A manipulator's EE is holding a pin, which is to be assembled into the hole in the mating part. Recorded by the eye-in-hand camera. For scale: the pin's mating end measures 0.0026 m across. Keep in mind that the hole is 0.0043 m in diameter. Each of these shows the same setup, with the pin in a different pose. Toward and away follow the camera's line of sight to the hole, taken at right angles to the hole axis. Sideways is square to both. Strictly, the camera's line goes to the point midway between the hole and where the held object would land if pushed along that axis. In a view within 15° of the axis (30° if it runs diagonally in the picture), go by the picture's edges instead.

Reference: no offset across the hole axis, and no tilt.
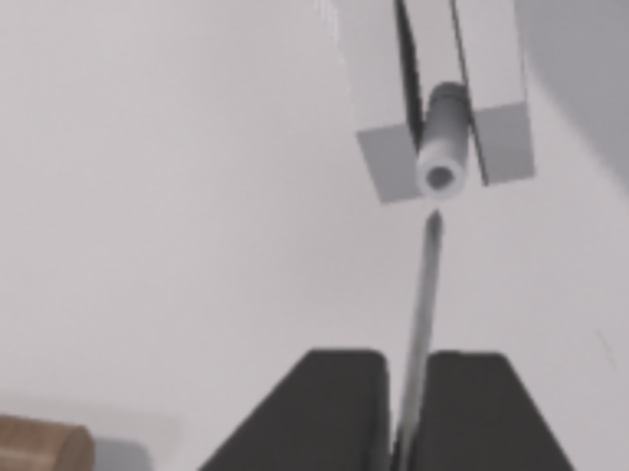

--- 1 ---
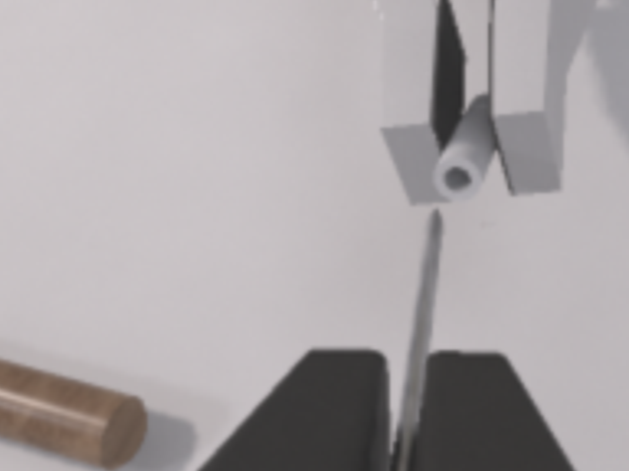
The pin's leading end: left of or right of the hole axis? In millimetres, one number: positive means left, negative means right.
0.9

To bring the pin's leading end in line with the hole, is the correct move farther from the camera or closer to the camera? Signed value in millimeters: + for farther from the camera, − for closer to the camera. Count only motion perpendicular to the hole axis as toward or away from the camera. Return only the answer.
1.9
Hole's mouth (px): (457, 179)
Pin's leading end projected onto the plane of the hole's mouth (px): (456, 167)
